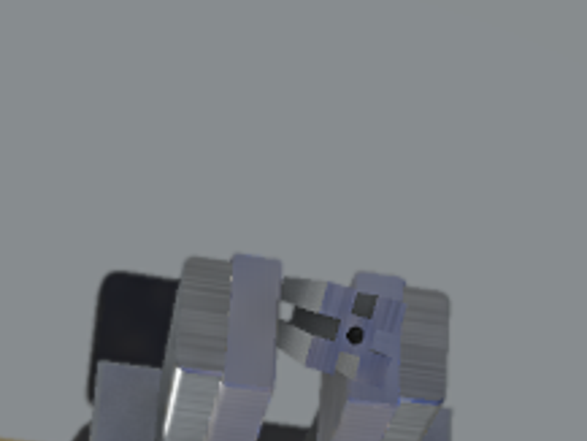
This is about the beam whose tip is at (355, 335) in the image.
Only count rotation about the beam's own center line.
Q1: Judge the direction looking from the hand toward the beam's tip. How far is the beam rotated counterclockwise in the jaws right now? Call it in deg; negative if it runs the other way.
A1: 7
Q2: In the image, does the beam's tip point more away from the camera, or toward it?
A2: toward
